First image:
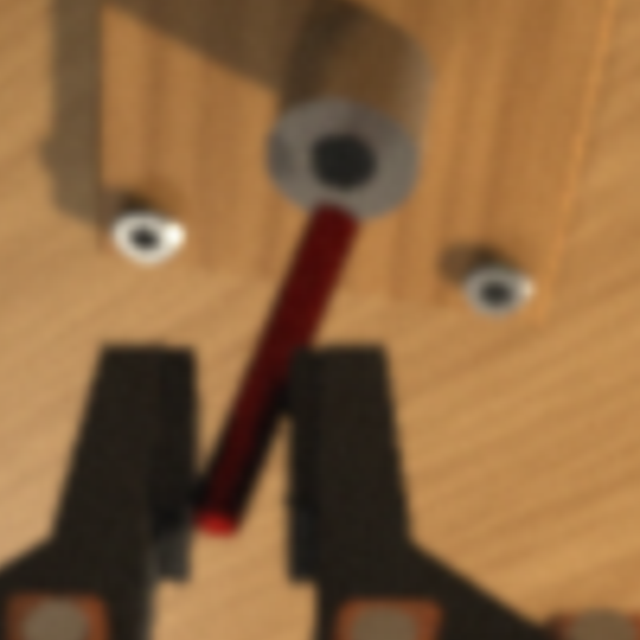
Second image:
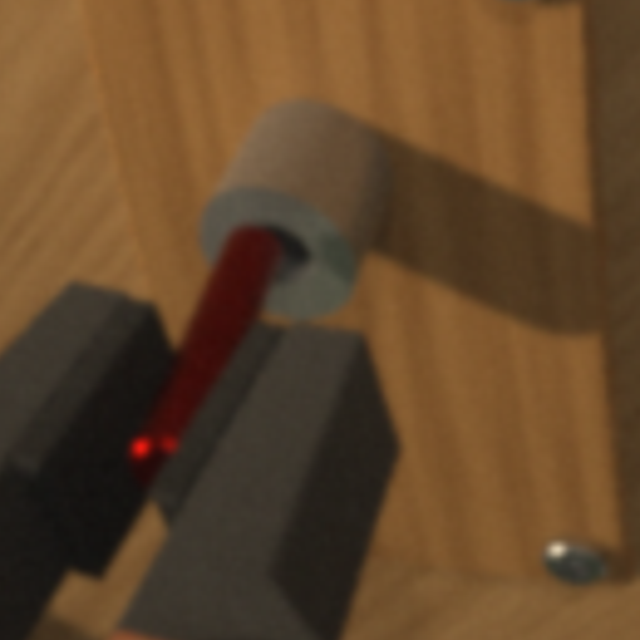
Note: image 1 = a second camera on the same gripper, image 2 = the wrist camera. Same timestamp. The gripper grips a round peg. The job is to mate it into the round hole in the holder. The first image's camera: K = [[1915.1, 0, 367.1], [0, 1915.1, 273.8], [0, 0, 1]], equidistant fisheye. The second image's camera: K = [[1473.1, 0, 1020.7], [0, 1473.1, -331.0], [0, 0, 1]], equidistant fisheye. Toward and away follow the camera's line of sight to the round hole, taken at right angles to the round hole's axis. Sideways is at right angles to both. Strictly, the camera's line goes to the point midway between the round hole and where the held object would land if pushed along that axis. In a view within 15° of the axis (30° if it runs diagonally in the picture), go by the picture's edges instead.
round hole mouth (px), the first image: (341, 162)
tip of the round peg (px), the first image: (336, 216)
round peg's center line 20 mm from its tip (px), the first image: (260, 405)
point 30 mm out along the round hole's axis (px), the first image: (290, 412)
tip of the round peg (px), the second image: (253, 249)
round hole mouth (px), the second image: (276, 255)
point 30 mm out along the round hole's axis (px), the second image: (153, 527)
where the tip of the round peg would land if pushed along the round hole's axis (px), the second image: (266, 223)
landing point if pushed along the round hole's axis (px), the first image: (341, 191)
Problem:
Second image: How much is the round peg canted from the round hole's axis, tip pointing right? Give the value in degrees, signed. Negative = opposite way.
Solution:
-2
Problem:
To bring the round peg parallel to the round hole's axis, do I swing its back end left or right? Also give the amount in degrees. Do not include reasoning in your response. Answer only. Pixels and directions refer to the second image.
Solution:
2° left
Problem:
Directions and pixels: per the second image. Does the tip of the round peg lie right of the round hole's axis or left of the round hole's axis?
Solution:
left
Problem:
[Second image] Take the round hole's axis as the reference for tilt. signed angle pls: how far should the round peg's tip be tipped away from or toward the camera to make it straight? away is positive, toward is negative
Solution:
-16°
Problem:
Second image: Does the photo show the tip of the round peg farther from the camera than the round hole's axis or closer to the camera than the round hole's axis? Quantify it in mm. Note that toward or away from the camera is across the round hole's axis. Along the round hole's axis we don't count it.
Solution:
3 mm closer
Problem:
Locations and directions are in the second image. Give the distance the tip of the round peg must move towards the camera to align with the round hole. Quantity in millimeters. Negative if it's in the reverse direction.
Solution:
-3
